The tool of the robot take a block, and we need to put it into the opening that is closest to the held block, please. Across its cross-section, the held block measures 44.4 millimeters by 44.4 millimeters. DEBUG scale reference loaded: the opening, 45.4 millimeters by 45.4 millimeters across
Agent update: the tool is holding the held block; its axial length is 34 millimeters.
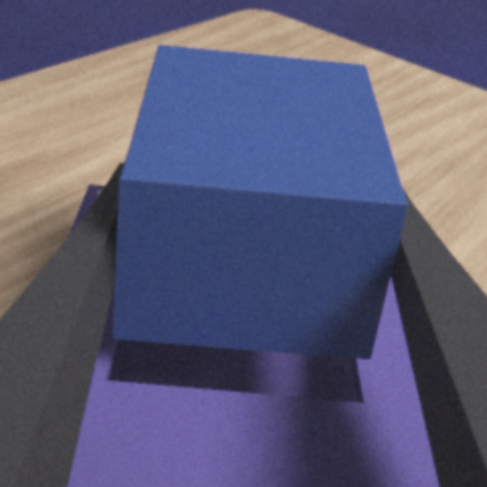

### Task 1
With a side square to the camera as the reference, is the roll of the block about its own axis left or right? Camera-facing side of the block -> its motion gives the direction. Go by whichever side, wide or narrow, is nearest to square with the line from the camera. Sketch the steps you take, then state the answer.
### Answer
Across its leading end, its midline runs from (133, 245) to (353, 264)
Square to the camera, that would run from (135, 239) to (354, 271)
So it's rolled about 5° right
So: right
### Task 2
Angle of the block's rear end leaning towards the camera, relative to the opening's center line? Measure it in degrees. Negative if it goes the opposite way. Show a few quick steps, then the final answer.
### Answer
If it were straight, the block would be seen about 52° from end-on
It's seen about 47° from end-on
Its rear end leans 52 - 47 = 5° closer to the camera, so its leading end points farther from the camera
So: 5
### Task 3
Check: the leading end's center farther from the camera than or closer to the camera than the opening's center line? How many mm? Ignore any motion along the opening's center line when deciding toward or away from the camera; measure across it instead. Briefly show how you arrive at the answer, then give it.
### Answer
Leading end at (244, 255), opening at (238, 297)
Gap along the axis ≈ 10.4 mm
Pushed straight in, it lands at (239, 297)
Its miss has a component of 0.1 px closer to the camera
Scale that way ≈ 3.52 px/mm
Offset = 0.1 / 3.52 = 0.0 mm
So: 0.0 mm
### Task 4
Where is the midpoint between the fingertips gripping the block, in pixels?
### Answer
(253, 174)
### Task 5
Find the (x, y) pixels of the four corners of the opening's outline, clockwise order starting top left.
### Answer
(144, 218), (335, 236), (364, 403), (104, 380)
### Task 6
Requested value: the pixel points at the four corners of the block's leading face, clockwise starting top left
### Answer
(149, 175), (341, 192), (370, 361), (112, 340)
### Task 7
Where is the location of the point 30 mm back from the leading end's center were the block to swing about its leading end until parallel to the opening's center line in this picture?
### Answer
(261, 122)
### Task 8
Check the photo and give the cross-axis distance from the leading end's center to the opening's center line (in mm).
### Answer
0.2 mm
